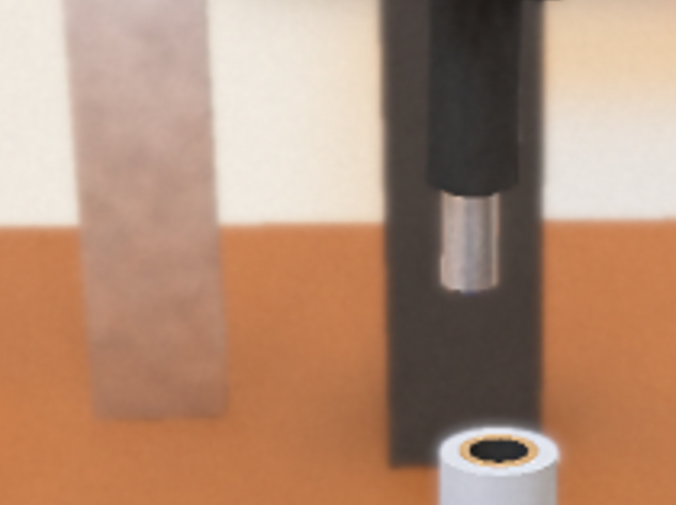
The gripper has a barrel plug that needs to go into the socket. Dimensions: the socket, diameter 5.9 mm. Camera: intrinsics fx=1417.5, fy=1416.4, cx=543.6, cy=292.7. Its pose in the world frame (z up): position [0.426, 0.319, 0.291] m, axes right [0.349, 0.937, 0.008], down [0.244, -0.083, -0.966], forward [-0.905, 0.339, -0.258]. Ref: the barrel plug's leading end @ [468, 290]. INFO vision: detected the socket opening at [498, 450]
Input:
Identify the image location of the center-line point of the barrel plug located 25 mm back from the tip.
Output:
[475, 37]
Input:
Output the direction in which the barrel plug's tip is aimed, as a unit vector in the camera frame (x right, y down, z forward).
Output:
[-0.04, 0.95, 0.30]
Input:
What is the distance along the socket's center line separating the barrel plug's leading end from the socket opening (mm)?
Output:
13.6 mm
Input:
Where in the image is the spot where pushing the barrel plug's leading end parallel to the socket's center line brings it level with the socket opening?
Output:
[468, 417]
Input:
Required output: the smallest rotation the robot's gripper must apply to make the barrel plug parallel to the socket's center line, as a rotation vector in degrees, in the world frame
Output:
[1, 0, 0]
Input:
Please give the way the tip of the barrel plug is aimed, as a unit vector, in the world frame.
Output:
[-0.05, -0.02, -1.00]
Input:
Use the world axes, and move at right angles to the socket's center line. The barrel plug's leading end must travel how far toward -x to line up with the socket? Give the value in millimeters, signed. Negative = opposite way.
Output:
-8.9
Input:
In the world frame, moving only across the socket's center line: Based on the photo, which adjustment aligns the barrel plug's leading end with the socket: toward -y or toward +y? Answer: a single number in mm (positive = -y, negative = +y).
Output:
-0.3
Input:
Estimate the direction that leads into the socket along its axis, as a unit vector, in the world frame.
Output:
[-0.04, 0.00, -1.00]
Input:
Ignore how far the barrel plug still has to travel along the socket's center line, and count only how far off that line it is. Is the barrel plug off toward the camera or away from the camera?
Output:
away from the camera
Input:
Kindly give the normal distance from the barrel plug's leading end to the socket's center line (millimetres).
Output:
8.9 mm
